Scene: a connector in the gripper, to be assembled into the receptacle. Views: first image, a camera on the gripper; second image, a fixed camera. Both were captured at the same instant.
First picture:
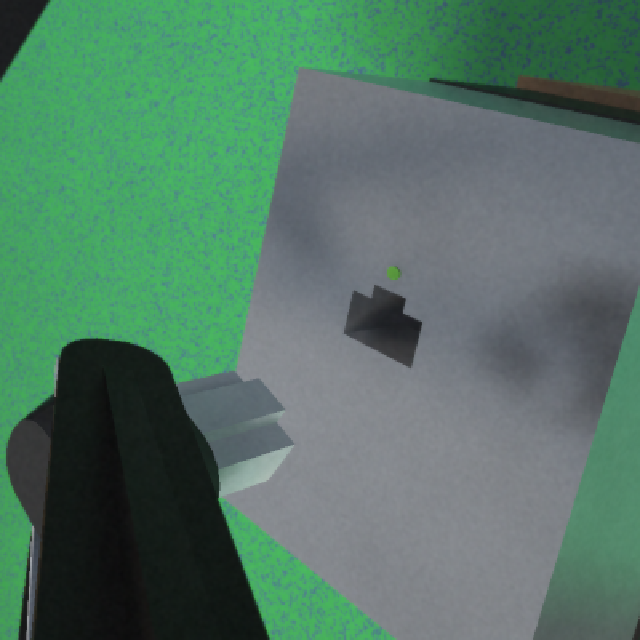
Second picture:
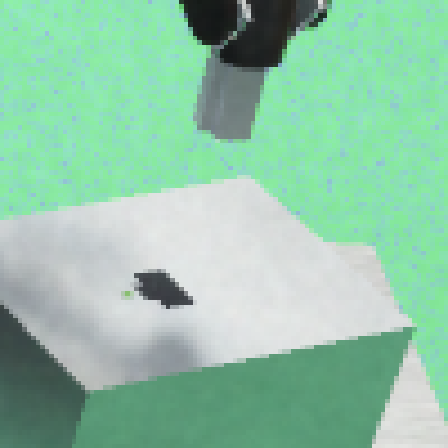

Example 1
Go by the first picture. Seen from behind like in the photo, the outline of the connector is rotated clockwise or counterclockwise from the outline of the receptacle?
clockwise
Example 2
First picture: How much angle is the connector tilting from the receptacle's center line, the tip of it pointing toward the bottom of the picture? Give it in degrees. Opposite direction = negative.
-2
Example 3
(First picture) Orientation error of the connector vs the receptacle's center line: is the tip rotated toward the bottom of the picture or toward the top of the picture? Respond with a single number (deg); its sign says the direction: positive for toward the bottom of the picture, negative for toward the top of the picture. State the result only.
-2
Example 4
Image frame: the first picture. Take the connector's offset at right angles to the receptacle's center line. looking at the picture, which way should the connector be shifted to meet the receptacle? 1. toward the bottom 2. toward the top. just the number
2
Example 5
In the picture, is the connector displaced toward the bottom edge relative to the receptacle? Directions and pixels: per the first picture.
Yes
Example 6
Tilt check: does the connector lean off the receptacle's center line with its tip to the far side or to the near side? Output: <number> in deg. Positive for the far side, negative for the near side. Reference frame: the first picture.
3
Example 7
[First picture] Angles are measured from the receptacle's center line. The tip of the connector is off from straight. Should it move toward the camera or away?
toward
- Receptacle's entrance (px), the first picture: (381, 328)
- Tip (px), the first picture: (252, 423)
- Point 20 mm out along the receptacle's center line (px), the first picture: (288, 343)
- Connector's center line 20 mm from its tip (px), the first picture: (132, 458)
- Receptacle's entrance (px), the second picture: (164, 288)
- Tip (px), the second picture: (224, 127)
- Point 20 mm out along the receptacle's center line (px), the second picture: (192, 194)
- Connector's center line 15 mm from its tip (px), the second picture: (243, 49)
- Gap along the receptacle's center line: 29.8 mm
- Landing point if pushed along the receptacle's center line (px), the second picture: (180, 269)
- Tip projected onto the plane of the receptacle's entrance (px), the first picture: (398, 389)
